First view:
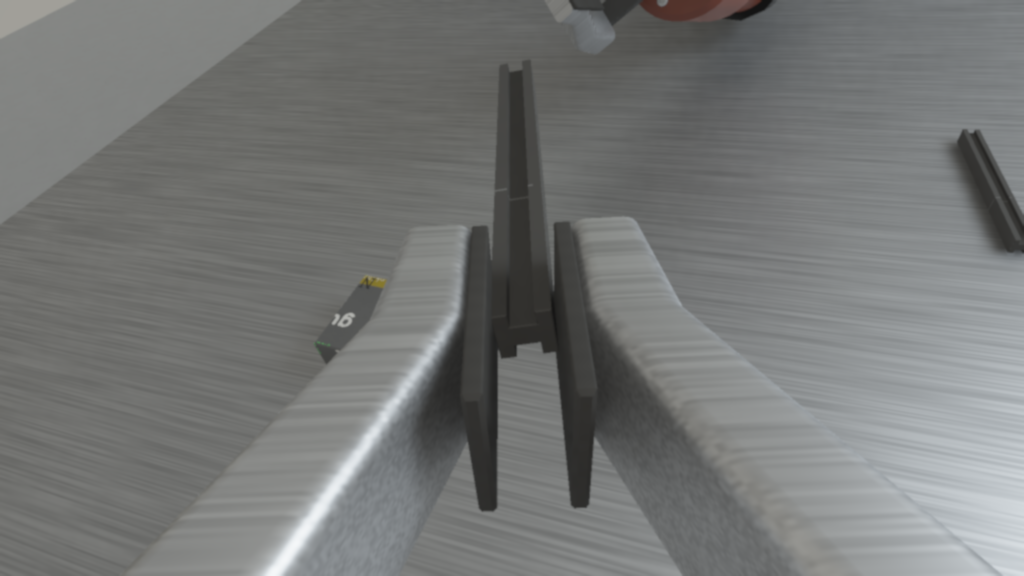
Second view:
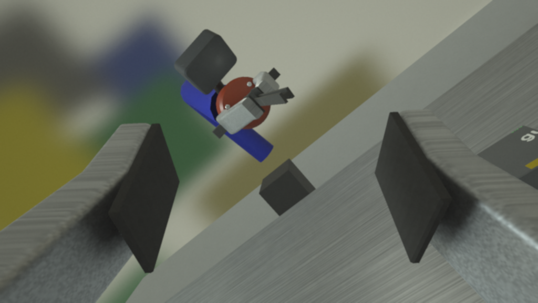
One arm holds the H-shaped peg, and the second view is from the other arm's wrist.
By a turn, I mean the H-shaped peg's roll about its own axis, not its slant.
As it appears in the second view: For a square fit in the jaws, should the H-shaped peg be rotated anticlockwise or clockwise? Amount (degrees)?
Anticlockwise, 7°
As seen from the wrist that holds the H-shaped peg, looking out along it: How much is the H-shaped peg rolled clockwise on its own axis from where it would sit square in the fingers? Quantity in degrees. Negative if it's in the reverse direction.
-7
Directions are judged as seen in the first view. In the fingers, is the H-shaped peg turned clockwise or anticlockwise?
Anticlockwise
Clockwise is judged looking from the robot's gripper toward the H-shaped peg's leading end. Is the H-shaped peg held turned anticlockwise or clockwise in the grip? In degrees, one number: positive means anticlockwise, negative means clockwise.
+7
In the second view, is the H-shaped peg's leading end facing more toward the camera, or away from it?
Toward
